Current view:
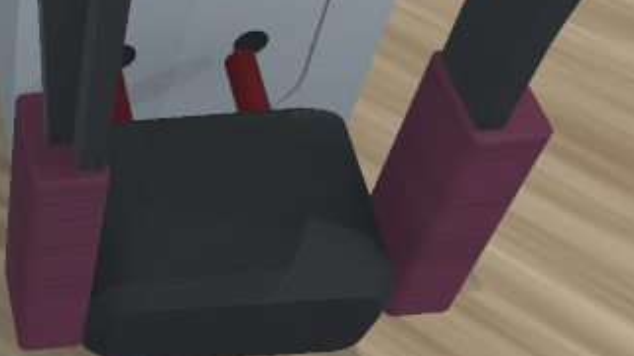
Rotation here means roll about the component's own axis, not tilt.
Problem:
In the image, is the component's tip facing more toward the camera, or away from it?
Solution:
Away
